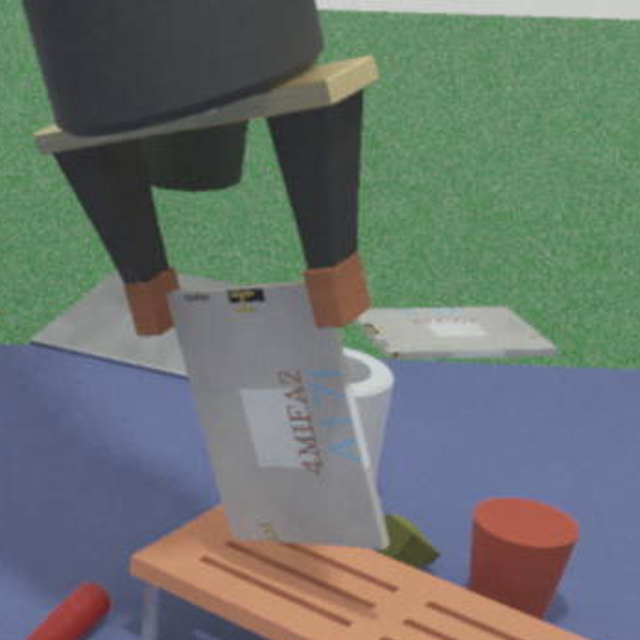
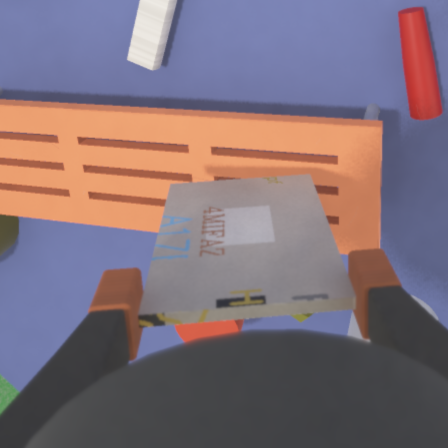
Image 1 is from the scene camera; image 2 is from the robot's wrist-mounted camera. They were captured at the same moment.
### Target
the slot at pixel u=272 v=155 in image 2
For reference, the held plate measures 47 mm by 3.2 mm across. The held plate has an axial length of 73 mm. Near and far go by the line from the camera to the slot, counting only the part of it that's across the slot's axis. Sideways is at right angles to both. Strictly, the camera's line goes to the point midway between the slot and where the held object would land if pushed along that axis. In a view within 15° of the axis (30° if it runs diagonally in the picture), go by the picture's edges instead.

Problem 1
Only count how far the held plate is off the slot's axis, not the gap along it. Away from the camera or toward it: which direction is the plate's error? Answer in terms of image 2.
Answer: Away from the camera.
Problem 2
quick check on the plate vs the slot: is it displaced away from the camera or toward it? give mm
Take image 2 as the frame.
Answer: away from the camera, 5.4 mm
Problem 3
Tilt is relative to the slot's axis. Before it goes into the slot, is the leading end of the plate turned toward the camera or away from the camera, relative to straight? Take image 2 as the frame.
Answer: away
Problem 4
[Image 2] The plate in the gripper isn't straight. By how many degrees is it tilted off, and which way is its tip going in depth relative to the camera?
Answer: 16°, tip away from the camera
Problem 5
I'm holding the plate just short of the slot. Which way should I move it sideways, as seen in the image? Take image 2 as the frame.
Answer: Right.
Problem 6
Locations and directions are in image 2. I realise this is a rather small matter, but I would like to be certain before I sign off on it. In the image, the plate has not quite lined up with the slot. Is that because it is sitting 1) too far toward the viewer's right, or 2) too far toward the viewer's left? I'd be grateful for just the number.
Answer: 2
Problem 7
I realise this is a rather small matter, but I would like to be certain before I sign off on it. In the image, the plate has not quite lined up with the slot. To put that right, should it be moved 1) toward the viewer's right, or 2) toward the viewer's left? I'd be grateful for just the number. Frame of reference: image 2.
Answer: 1
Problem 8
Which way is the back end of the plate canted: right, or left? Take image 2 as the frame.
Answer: It's canted right.
